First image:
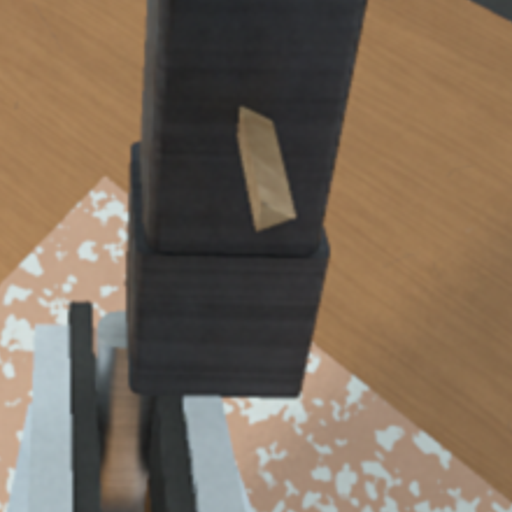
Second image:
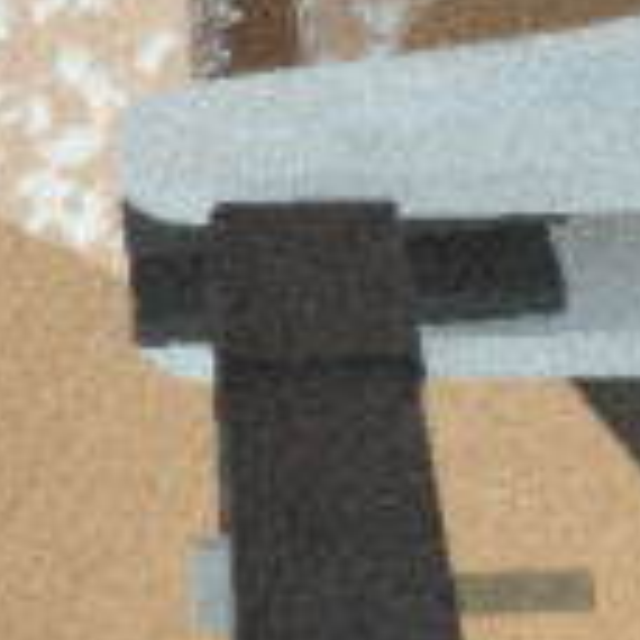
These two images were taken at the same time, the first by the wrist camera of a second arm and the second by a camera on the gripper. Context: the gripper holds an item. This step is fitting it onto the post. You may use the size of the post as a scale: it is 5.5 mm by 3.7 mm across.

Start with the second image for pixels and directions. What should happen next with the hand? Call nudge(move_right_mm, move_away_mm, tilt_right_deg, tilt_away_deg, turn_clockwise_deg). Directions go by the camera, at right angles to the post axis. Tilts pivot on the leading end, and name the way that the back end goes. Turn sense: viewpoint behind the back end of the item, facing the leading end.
nudge(-2.5, 6.2, -1, -1, -2)
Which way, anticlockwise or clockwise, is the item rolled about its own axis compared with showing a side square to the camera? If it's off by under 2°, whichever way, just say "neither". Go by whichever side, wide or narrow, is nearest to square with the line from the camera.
Clockwise
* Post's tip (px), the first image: [129, 329]
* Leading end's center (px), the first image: [207, 335]
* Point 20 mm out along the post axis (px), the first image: [140, 153]
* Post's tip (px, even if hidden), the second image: [268, 346]
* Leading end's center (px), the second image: [302, 286]
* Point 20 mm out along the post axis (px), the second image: [281, 552]
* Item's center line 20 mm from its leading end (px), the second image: [325, 496]
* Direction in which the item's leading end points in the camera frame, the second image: [-0.03, -0.57, 0.82]
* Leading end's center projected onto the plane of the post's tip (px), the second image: [300, 266]
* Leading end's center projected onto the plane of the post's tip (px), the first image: [205, 352]
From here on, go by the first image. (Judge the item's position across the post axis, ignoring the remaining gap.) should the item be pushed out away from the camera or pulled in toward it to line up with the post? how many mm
pushed out away from the camera, 1.2 mm
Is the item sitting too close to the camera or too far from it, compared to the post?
Too close
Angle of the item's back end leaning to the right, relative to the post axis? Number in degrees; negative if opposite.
-1
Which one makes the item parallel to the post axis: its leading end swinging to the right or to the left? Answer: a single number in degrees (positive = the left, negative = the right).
+1
